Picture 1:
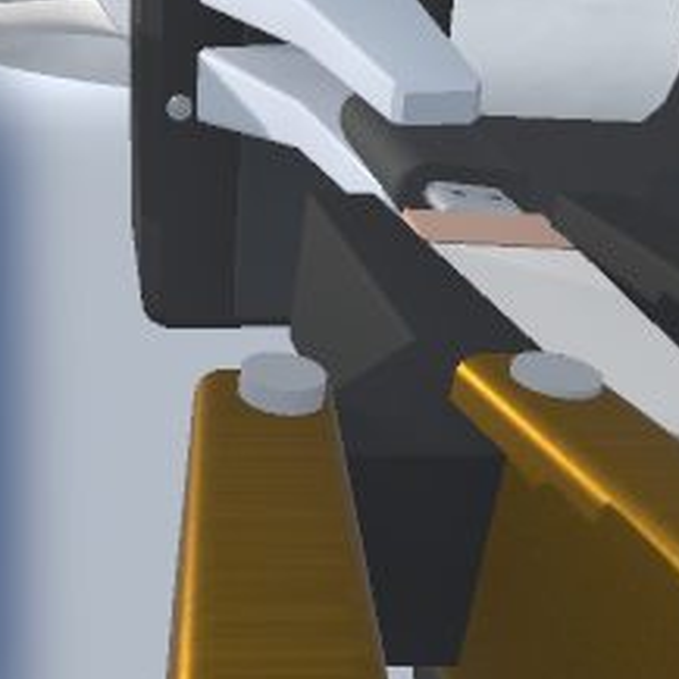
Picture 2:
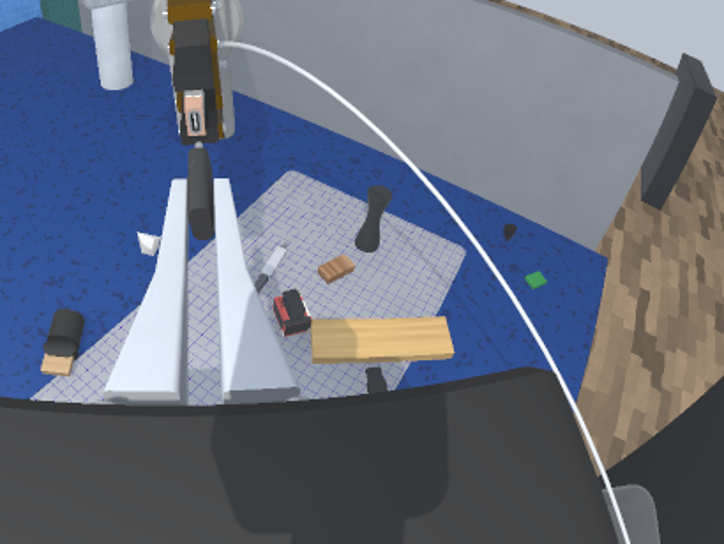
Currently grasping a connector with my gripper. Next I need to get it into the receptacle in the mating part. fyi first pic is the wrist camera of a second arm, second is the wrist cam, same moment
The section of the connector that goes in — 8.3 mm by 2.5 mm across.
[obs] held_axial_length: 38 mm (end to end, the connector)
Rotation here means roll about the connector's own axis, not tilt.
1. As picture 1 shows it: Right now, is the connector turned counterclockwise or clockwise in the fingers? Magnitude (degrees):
Clockwise, 9°
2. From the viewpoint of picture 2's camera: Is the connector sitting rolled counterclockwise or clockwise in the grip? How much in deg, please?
Counterclockwise, 9°
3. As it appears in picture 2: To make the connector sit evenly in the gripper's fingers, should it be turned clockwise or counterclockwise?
Clockwise
